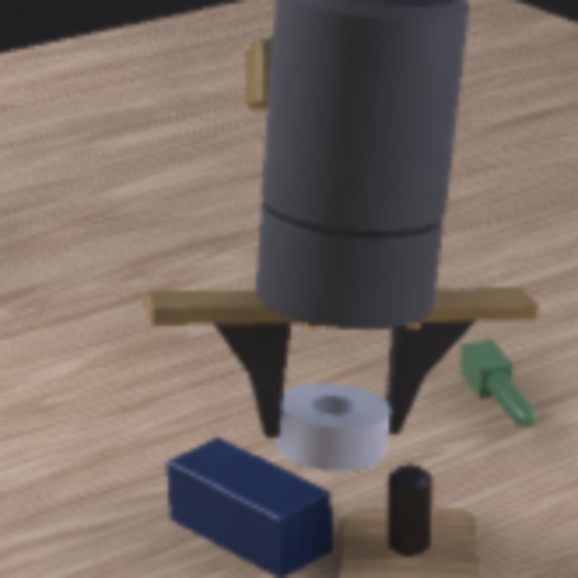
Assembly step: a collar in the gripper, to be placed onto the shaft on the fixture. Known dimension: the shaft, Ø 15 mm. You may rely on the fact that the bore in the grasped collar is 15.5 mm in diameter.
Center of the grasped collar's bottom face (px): (330, 448)
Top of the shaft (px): (410, 472)
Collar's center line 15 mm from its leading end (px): (334, 407)
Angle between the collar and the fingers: 0 degrees
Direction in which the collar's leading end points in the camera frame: [-0.09, 0.91, 0.41]
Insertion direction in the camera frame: [0.01, 0.87, 0.49]
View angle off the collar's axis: 66 degrees
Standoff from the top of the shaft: 6.4 mm
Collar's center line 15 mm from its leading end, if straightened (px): (329, 409)
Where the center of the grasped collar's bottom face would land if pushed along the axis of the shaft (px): (330, 464)
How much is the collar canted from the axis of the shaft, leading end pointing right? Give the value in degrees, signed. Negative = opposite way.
-6
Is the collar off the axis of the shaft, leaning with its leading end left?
Yes
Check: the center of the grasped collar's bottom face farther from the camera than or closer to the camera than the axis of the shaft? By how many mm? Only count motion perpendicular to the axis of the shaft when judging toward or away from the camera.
Unclear from this view: somewhere between 1.0 mm farther and 11.0 mm farther. A closer look or another angle would help.
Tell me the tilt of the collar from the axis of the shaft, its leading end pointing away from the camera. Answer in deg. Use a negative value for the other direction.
-5
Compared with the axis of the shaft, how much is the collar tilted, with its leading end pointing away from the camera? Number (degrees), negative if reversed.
-5
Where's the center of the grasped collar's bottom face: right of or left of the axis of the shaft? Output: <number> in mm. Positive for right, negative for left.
-26.9
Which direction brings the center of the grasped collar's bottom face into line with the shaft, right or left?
Right
